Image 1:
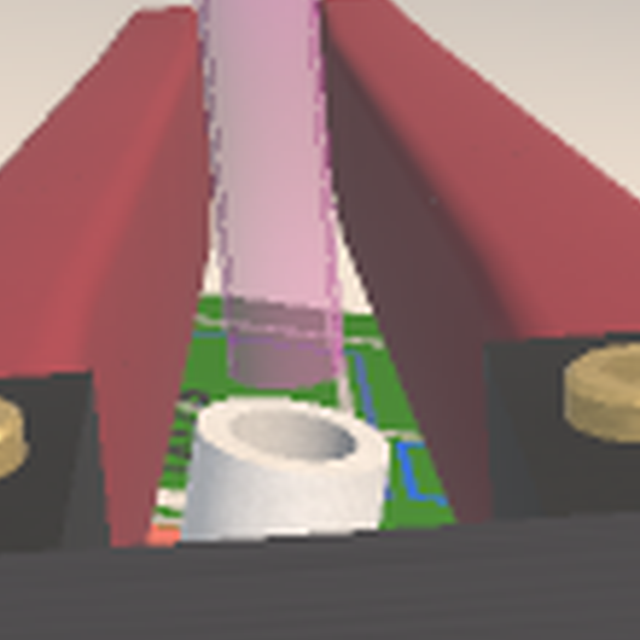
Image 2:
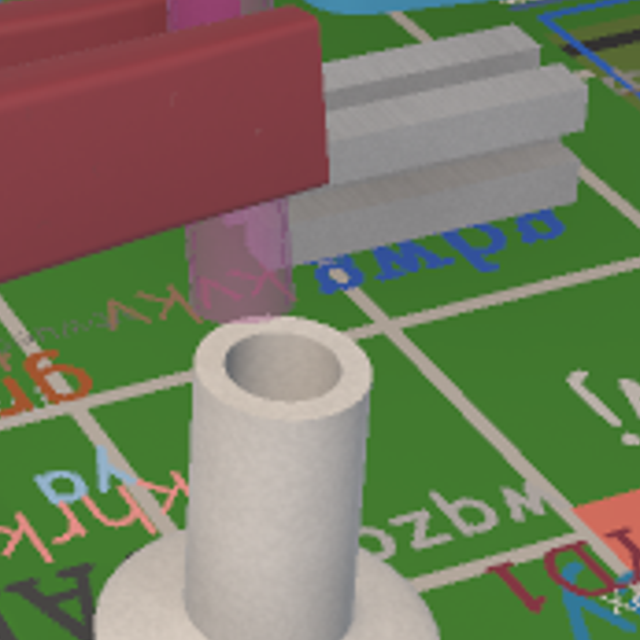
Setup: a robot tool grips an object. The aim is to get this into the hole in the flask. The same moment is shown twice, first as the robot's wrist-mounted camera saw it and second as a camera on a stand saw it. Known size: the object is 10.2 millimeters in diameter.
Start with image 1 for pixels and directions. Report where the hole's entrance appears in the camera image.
(293, 434)
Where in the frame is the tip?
(287, 368)
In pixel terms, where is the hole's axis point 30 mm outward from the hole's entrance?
(342, 116)
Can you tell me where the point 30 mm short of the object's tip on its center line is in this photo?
(259, 35)
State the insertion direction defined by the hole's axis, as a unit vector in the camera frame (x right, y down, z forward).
[-0.12, 0.97, 0.23]
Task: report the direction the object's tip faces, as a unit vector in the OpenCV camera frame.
[0.10, 0.97, 0.22]
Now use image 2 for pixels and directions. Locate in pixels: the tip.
(242, 303)
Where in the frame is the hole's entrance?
(282, 366)
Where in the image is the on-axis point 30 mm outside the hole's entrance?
(298, 113)
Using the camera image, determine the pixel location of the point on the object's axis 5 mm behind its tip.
(239, 257)
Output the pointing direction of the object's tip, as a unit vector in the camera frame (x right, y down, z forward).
[0.11, 0.96, 0.24]
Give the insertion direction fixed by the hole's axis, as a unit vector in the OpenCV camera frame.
[0.03, 0.90, 0.43]
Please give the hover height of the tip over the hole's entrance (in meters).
0.008 m
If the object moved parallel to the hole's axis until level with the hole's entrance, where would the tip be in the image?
(239, 365)
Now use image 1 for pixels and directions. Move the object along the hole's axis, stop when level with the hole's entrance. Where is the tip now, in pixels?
(274, 448)
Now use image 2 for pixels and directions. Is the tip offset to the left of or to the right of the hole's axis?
left
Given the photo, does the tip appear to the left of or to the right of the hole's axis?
left
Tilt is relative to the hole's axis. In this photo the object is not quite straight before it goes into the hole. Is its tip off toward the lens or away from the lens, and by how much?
Toward the lens, 11°
